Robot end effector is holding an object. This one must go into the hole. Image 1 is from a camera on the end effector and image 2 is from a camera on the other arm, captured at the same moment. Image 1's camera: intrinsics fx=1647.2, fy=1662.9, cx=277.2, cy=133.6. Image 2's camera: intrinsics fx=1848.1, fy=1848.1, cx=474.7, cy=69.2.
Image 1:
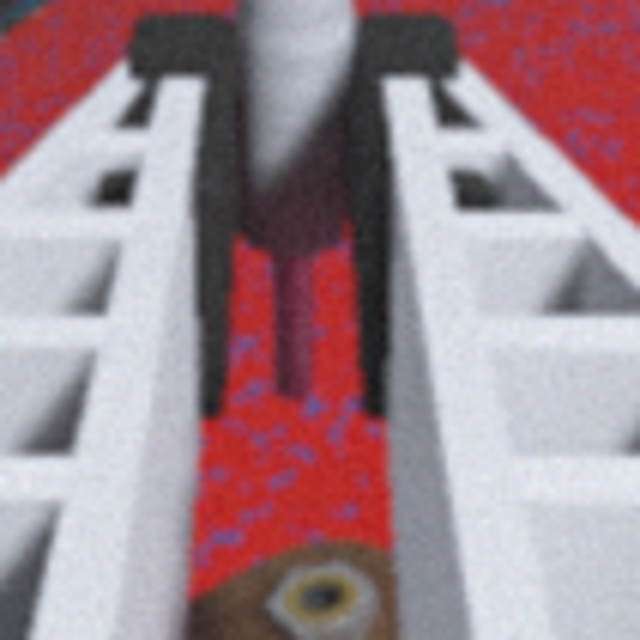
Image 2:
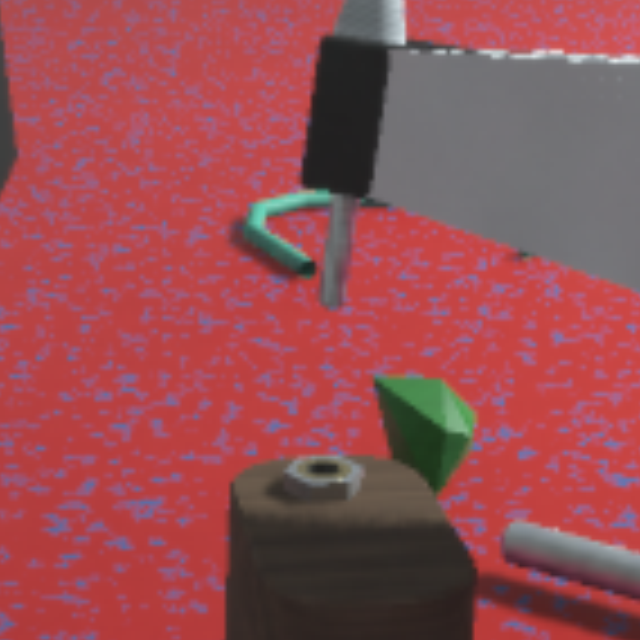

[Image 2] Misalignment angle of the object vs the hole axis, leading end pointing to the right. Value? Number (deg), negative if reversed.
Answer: -5.6

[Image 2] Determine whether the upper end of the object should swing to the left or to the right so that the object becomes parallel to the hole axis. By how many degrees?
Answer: left, 5.6°

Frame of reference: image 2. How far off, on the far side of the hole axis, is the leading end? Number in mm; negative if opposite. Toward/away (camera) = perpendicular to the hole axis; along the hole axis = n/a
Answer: 0.8

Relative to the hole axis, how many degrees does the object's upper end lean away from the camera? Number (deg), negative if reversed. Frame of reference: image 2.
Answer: 7.1

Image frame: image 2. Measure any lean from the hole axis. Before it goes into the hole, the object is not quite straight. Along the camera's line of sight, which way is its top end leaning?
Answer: Away from the camera
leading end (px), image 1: (293, 393)
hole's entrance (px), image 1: (321, 597)
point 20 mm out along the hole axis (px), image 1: (292, 431)
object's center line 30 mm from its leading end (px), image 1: (293, 110)
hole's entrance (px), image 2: (323, 469)
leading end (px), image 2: (330, 306)
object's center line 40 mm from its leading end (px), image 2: (370, 25)
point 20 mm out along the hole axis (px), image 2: (329, 335)
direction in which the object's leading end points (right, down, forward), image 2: [-0.15, 0.99, 0.06]
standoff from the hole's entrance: 24.0 mm
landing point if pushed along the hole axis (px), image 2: (323, 467)
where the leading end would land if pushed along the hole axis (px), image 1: (328, 594)
